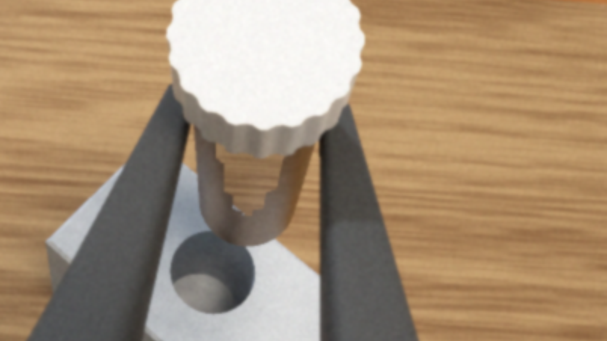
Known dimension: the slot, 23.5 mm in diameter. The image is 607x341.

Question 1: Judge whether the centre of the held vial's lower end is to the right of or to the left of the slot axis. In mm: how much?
Right, 1.9 mm

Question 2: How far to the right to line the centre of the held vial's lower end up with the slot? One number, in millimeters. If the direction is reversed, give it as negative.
-1.9

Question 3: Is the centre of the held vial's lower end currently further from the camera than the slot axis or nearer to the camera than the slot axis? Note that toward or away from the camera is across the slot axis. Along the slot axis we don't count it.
Further

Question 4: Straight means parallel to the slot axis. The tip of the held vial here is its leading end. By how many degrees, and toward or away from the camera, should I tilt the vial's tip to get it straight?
9 degrees, toward the camera.

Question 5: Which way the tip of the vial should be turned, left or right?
It should be turned to the left.

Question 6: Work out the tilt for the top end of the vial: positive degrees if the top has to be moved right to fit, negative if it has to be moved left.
+4°
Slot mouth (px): (212, 271)
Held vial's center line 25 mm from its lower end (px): (250, 167)
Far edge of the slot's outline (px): (226, 233)
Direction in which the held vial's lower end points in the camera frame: [0.00, 0.38, 0.92]
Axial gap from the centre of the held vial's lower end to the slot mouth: 41.8 mm
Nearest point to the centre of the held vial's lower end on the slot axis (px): (232, 215)
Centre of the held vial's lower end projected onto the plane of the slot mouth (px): (225, 256)
